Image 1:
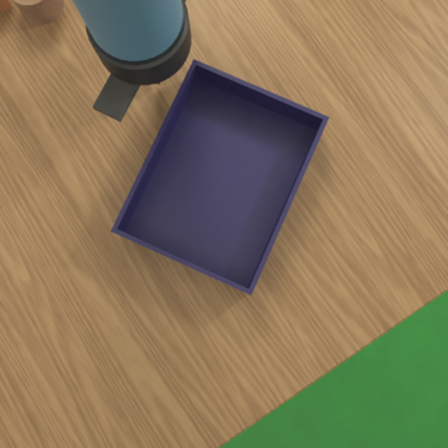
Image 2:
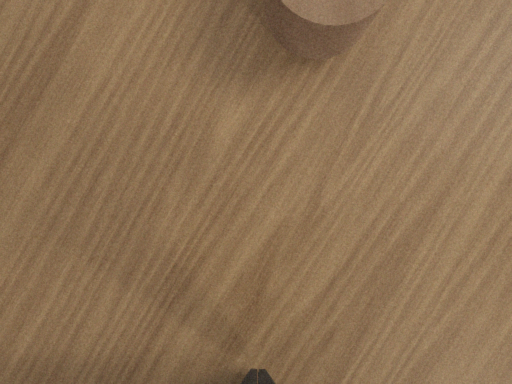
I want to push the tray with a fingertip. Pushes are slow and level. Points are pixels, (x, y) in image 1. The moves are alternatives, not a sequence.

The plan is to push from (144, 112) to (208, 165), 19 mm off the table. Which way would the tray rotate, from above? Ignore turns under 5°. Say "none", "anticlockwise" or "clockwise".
none

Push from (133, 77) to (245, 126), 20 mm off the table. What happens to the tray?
It slides, and turns clockwise by about 30° (seen from above).

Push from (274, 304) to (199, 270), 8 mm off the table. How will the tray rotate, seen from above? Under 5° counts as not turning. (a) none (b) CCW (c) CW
c

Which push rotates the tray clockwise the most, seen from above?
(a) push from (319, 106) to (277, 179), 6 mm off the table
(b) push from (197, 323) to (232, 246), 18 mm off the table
(a)

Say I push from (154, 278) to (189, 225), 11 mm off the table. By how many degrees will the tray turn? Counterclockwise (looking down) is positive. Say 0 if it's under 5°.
0

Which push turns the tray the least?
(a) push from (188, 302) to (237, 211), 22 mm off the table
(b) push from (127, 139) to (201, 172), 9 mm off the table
(b)

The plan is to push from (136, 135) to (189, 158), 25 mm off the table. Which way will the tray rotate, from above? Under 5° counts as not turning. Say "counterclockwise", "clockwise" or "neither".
neither

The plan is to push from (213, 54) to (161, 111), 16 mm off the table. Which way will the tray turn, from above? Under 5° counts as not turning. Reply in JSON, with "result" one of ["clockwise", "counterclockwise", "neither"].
{"result": "counterclockwise"}

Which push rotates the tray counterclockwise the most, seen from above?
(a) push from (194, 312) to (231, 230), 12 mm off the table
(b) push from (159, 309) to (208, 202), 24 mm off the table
(a)

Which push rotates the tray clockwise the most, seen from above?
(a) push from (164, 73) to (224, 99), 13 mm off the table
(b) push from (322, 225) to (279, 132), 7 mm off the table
(a)
